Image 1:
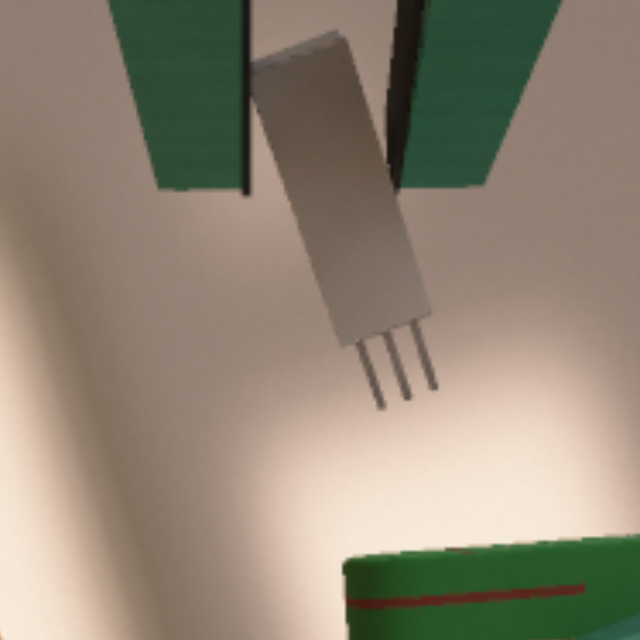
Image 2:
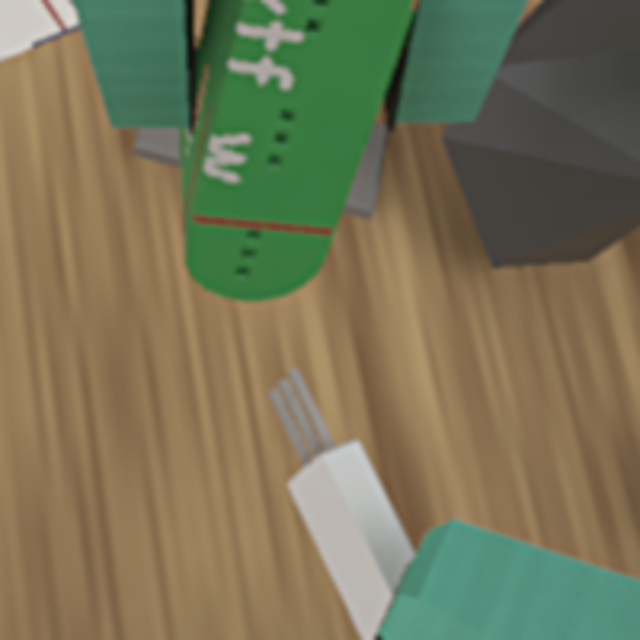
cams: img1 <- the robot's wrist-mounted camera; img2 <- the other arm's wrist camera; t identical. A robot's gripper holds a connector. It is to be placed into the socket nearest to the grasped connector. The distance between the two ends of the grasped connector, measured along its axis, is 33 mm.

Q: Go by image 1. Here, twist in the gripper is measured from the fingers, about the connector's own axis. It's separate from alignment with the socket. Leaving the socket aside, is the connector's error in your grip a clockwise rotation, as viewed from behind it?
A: No

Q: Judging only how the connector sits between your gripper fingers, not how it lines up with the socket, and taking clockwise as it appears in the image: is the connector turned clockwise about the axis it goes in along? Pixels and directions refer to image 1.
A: No

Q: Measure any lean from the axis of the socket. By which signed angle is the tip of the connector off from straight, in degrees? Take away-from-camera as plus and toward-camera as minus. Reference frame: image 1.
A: +30°

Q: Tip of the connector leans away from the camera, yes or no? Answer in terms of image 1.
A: Yes

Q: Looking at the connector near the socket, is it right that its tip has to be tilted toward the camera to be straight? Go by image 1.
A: Yes

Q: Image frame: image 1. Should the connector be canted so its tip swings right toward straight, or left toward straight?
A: Left

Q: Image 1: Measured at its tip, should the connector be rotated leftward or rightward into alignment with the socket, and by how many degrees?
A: Leftward, 13°

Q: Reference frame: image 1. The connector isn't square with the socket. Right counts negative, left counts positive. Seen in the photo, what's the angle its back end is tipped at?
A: 13°

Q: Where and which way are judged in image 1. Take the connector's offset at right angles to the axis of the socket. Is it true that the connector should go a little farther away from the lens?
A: Yes
